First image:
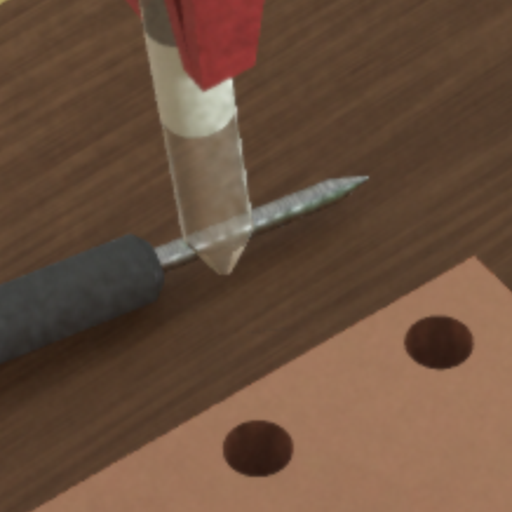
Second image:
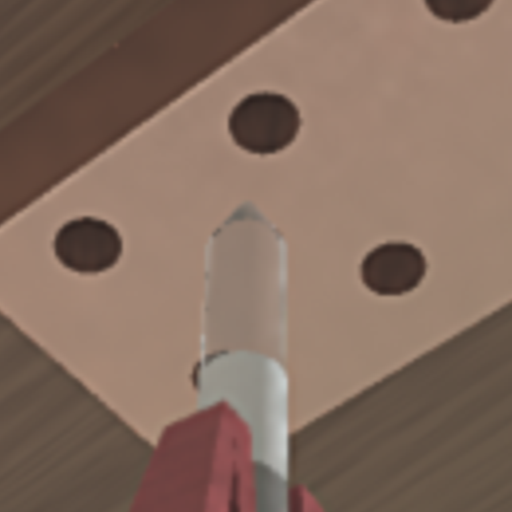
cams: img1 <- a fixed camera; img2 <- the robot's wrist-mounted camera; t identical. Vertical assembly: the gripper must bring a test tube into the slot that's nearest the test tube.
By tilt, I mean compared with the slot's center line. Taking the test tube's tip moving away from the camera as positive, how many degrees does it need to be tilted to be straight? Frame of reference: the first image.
-2°
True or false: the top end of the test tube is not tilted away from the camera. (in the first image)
True
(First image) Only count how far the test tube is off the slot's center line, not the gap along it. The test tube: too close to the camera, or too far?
Too far
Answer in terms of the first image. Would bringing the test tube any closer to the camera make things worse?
No
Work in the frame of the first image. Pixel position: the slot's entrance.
[258, 448]
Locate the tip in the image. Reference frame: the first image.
[223, 268]
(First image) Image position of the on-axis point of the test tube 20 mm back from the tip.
[206, 164]
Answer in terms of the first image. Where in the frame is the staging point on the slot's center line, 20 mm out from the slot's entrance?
[255, 355]
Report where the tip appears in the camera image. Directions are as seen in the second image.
[247, 209]
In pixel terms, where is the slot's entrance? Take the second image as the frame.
[264, 123]
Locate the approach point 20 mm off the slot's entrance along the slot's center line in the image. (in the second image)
[275, 205]
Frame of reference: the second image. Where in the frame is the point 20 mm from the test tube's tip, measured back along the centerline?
[244, 320]
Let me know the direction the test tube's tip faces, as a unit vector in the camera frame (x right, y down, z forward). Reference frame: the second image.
[0.01, -0.66, 0.75]
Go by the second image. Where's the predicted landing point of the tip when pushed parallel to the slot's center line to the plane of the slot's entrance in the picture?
[234, 83]
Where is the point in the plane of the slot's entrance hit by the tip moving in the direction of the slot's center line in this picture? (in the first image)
[229, 412]
